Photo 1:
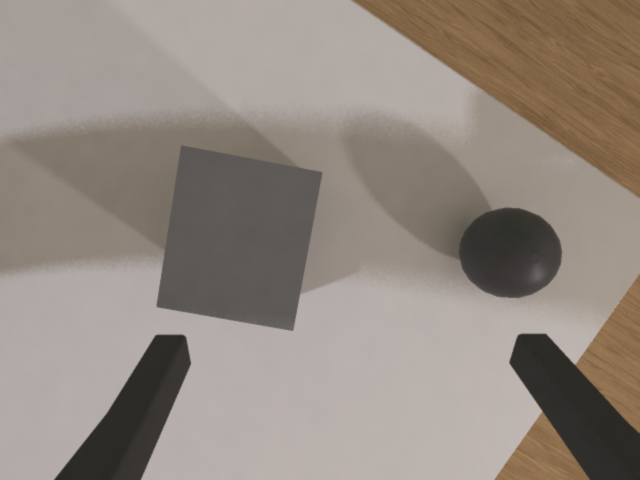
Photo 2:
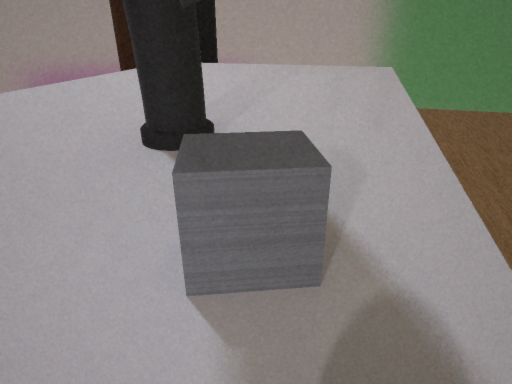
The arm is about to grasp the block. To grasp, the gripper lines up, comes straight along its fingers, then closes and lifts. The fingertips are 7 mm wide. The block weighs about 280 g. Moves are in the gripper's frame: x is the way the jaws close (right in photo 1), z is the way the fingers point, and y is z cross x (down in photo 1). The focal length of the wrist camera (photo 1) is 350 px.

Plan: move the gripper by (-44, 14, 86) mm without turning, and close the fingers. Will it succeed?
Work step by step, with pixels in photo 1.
Open fingertips: (159, 249) and (328, 249)
Their height above the table: 53 mm
Way in: clear.
The fingers overlap it by 20 mm from their tips.
Width at the pads: 65 mm
Once gripped, the pads press on it about 10° from head-on.
Weight: about 280 g
Center of mass: (252, 235)
The pads can hold that.
Answer: Yes.

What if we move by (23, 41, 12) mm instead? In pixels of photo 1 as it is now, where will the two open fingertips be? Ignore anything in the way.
(288, 419) and (533, 418)

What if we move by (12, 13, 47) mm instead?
(263, 292) and (473, 291)

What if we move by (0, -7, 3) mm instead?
(189, 319) and (512, 319)
